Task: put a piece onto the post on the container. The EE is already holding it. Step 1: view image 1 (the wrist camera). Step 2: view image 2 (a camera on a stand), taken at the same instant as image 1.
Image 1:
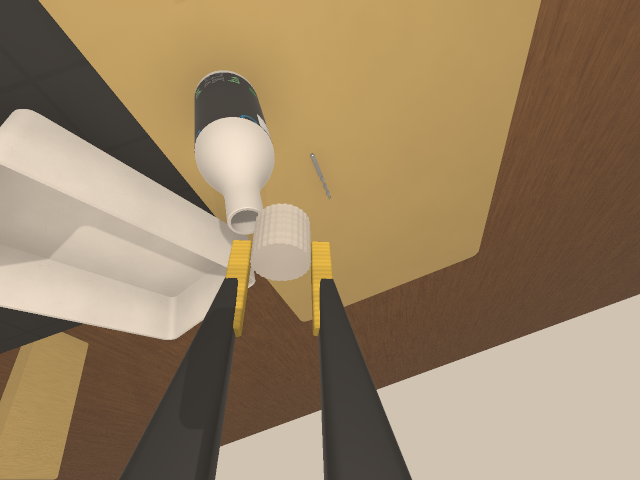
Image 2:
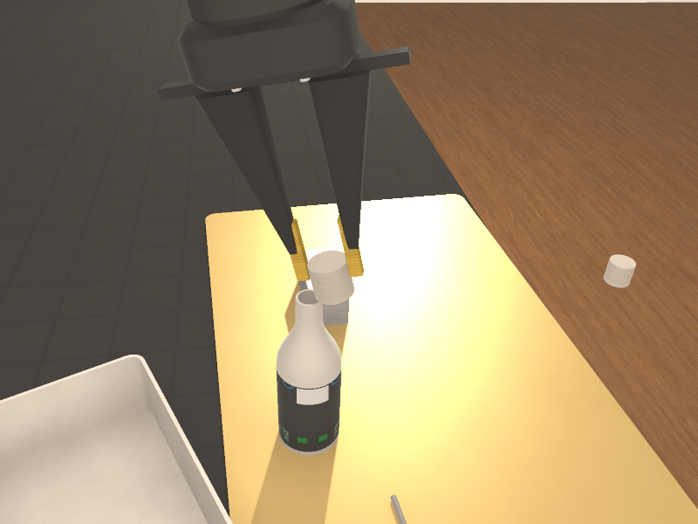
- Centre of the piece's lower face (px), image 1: (283, 224)
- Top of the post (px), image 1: (246, 221)
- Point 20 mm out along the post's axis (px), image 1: (252, 254)
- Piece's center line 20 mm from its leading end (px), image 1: (281, 257)
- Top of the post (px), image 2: (309, 297)
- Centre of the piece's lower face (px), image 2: (334, 292)
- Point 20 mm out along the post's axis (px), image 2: (309, 271)
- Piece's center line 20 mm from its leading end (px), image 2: (328, 265)
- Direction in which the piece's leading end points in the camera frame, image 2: [0.18, 0.82, 0.54]
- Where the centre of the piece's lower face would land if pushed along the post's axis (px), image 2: (334, 299)
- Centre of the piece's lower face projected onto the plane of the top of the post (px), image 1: (280, 216)

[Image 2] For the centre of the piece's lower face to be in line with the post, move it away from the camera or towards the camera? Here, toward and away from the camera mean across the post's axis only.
Away

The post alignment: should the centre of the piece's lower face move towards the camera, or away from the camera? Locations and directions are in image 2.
Away

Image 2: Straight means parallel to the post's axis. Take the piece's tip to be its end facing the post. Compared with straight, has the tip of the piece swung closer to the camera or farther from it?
closer

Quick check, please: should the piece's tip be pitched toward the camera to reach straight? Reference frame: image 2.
No

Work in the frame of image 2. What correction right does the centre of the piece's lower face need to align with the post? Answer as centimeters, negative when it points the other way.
-1.58

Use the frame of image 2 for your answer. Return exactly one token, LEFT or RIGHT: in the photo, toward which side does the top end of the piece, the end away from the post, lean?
LEFT

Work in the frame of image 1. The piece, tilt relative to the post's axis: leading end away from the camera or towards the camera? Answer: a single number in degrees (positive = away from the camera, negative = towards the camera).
2
